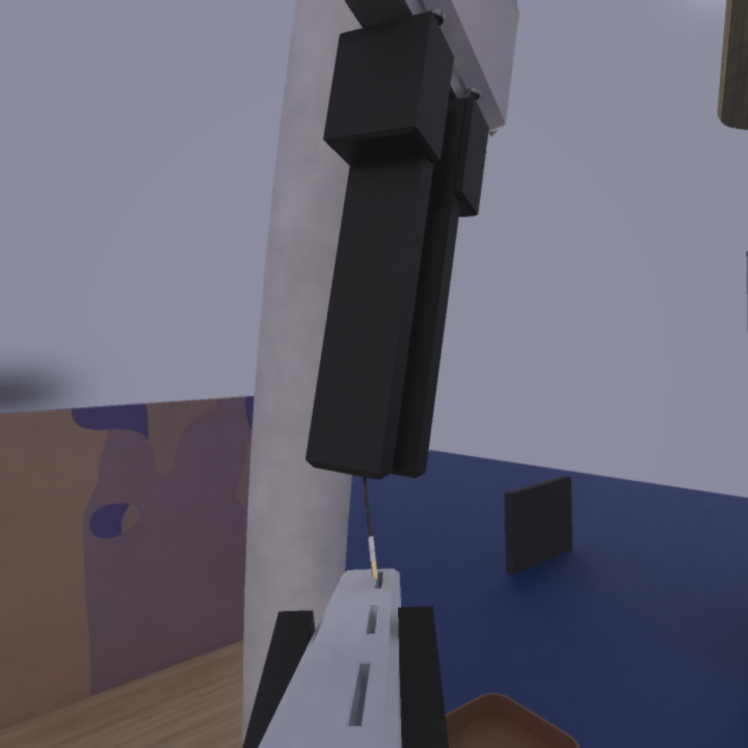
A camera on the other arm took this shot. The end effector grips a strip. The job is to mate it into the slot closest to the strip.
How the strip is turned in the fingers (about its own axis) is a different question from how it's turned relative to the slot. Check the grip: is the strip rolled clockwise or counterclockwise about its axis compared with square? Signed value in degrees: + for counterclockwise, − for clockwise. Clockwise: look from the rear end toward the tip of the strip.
29
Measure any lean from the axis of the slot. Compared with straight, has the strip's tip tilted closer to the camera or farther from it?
Closer to the camera.
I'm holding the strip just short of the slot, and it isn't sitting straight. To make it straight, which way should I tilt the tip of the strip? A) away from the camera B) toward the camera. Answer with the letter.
A
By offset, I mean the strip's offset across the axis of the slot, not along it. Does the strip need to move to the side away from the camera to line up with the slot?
Yes
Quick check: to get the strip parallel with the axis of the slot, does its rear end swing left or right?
right
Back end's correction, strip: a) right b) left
a
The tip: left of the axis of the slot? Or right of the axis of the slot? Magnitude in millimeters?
left, 1.3 mm
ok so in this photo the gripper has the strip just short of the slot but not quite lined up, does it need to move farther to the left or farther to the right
farther to the right
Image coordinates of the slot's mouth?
[379, 578]
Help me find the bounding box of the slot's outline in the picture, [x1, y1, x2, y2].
[374, 570, 383, 588]
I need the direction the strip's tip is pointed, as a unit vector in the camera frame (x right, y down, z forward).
[0.11, 0.94, -0.32]
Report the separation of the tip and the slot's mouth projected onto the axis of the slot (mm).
2.0 mm
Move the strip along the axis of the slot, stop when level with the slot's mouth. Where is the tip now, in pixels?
[374, 584]
